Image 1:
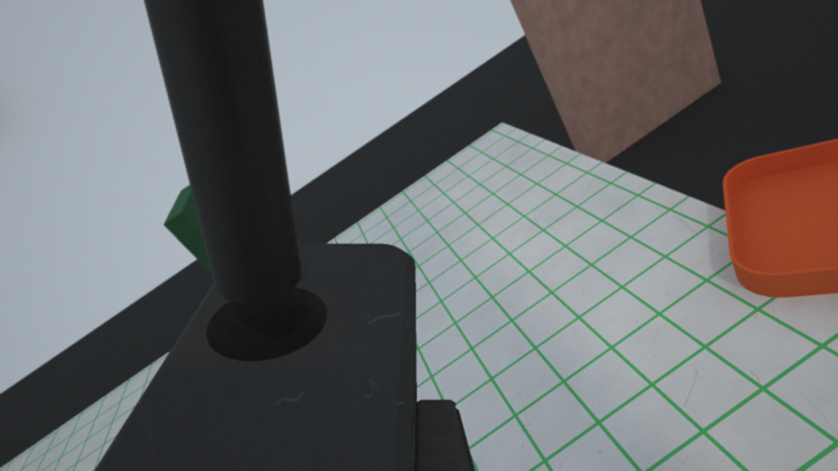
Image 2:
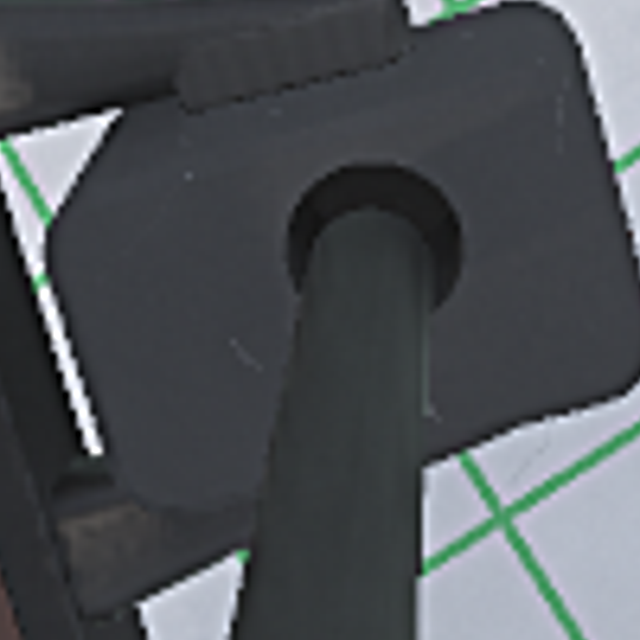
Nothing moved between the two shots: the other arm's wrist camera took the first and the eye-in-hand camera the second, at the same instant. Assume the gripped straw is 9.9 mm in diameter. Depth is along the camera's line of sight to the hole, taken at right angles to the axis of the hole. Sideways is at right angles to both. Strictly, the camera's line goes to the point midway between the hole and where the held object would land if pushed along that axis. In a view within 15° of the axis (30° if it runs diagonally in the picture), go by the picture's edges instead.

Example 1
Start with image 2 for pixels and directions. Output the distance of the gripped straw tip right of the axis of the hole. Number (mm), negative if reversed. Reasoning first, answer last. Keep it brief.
Leading end at [370, 269], hole at [374, 249]
Gap along the axis ≈ 6.5 mm
Pushed straight in, it lands at [372, 249]
Its miss has a component of 1.6 px left
Scale that way ≈ 12.27 px/mm
Offset = 1.6 / 12.27 = 0.1 mm
So: -0.1
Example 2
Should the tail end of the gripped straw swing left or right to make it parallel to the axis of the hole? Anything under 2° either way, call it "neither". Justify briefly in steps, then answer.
Leading end at [370, 269]
50 mm back along its center line: [344, 477]
If it were straight, that would be at [346, 474]
The difference has a component of 2.0 px left
At about 16.26 px/mm, that's 2.0 / 16.26 = 0.1 mm
Its tail end leans asin(0.1 / 50) = 0° that way
So: neither
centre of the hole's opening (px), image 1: [268, 320]
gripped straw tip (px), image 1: [259, 277]
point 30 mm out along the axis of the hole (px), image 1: [220, 74]
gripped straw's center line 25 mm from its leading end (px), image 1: [217, 58]
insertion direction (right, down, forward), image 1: [0.00, 0.87, 0.50]
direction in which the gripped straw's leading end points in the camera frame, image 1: [0.00, 0.87, 0.50]
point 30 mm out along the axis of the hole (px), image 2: [362, 352]
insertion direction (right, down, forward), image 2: [0.00, -0.20, 0.98]
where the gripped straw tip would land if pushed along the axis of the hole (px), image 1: [267, 320]
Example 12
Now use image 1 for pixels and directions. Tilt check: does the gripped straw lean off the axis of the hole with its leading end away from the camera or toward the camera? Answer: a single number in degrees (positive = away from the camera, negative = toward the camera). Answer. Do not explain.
0
